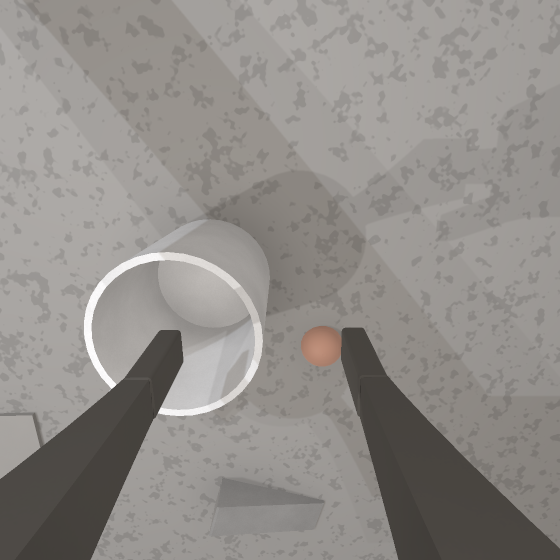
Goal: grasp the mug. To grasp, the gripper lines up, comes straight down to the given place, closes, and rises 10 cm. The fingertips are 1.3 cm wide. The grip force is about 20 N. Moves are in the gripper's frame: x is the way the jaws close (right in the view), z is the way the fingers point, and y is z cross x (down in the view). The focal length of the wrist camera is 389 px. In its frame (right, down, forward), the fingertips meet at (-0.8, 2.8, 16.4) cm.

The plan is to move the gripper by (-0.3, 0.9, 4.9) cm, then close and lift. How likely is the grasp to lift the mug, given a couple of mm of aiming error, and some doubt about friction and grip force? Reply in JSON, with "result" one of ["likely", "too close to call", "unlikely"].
{"result": "likely"}
